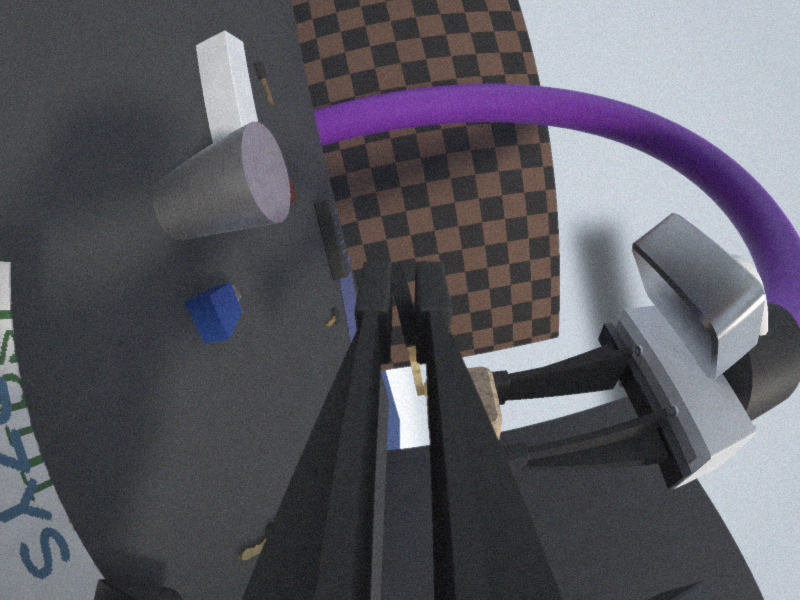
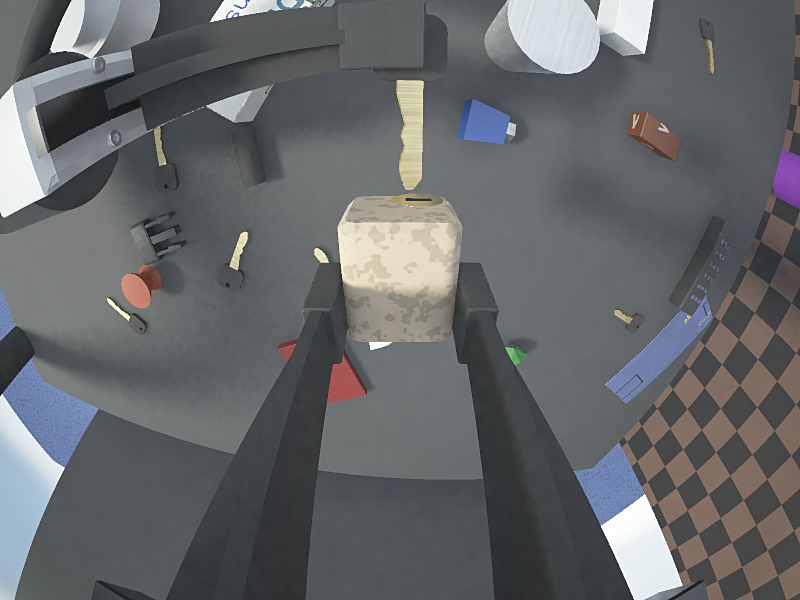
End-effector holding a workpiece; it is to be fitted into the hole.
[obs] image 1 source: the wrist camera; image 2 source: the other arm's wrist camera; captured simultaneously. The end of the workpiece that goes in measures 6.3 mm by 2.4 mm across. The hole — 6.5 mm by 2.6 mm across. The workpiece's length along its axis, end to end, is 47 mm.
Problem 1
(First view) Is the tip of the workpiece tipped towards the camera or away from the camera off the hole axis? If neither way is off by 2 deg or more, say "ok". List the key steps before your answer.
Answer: If it were straight, the workpiece would be seen about 37° from end-on
It's seen about 36° from end-on
Its rear end leans 37 - 36 = 1° towards the camera, so its tip points away from the camera
Answer: ok
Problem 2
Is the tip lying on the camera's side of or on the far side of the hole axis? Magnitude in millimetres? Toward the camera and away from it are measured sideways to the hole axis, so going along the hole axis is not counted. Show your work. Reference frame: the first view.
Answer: The first view: tip at (420, 393), hole at (440, 387)
The second view: tip at (408, 188), hole at (418, 199)
Let g be the gap along the axis, d the offset away from the first view's camera, and s the offset to the right in the first view
s ≈ -7.0 mm
In the first view it looks -1.0 mm out along the axis: 0.6 g + 0.8 d + 0.04 s = -1.0
In the second view it looks 2.9 mm out along the axis: 0.96 g + 0.04 d - 0.27 s = 2.9
Solving: g = 1.1 mm, d = -1.7 mm
Answer: Camera's side, 1.7 mm
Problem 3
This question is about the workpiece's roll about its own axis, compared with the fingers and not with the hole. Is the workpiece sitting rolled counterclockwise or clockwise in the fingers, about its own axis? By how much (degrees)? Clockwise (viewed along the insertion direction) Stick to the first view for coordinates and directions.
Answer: Counterclockwise, 9 deg
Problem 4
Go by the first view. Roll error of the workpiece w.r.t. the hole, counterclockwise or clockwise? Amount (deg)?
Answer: Counterclockwise, 9 deg
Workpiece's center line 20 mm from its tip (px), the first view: (412, 352)
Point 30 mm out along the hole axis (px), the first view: (432, 322)
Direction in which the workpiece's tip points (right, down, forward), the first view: [0.16, 0.79, 0.60]
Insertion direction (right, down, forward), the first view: [0.16, 0.79, 0.60]
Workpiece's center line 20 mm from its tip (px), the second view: (409, 114)
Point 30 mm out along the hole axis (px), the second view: (420, 78)
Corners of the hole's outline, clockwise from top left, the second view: (405, 198), (431, 198), (432, 201), (405, 201)
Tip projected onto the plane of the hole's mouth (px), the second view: (408, 192)
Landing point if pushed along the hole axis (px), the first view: (420, 395)
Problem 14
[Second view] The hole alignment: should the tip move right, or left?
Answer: Right
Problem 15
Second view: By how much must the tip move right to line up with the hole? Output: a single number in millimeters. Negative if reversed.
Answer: 2.5
